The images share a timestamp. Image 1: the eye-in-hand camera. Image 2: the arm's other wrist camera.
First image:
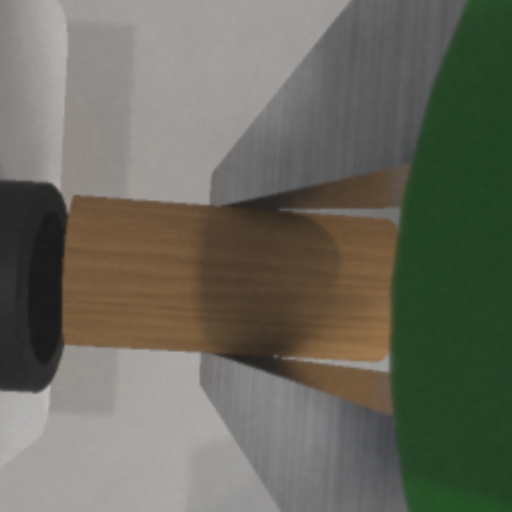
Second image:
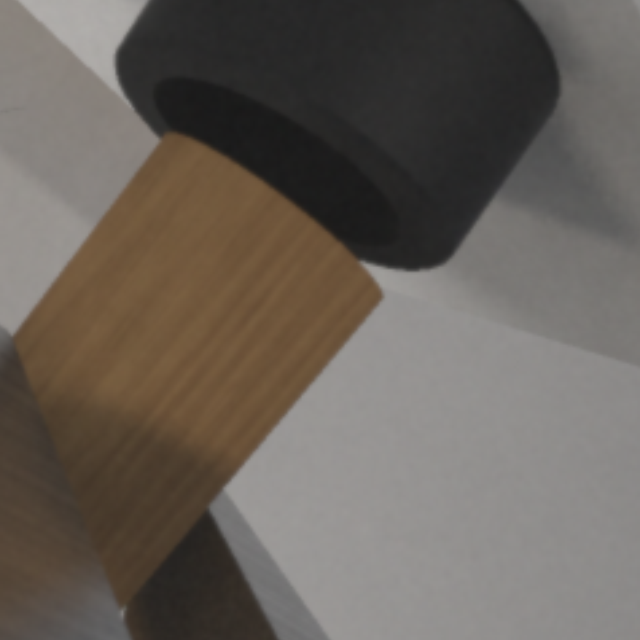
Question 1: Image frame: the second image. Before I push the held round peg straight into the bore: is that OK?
Not yet. Swing the held round peg's tail end 5° right and 6° closer to the camera, pivoting on its tip. Shift the held round peg 2 mm left and 2 mm closer to the camera. Then slide it straight in.
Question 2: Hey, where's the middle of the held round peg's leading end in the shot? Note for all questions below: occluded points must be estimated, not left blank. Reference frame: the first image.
(71, 270)
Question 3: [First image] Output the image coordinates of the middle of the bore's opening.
(49, 288)
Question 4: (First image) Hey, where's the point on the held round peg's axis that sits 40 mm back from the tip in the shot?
(350, 288)
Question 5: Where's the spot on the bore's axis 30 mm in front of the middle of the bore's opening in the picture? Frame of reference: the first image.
(263, 301)
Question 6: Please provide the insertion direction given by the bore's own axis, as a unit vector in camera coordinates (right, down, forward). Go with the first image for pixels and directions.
[-1.00, -0.06, 0.02]
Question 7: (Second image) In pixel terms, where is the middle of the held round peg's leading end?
(271, 218)
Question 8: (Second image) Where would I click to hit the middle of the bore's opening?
(272, 165)
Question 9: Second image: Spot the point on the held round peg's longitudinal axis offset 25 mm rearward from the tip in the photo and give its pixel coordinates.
(73, 466)
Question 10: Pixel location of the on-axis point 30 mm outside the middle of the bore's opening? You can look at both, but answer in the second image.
(54, 491)
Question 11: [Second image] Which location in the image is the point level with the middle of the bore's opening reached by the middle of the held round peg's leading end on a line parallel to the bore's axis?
(293, 186)
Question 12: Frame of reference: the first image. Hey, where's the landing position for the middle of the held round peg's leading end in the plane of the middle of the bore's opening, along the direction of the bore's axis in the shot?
(50, 269)
